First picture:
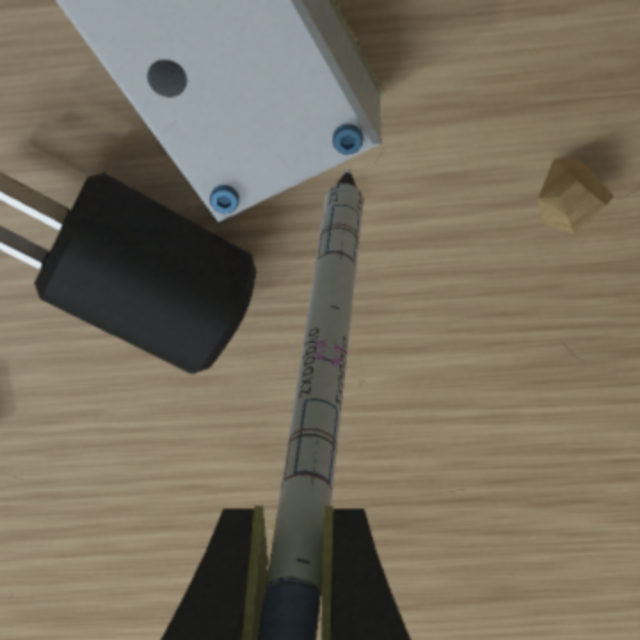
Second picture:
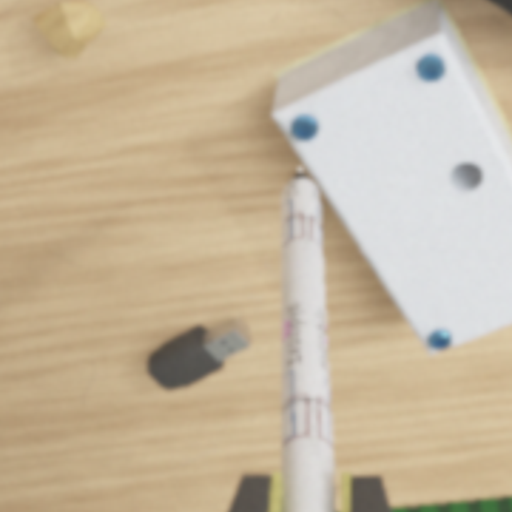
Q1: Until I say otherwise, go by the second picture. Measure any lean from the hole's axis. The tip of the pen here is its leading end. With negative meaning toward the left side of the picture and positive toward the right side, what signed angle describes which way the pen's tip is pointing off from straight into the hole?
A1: -4.0°

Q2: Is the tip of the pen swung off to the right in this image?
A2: No.

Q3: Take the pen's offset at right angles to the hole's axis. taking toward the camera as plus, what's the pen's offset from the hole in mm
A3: +12.6 mm

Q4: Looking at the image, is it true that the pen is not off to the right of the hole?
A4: Yes

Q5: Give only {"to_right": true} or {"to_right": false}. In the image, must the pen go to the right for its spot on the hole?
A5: {"to_right": true}
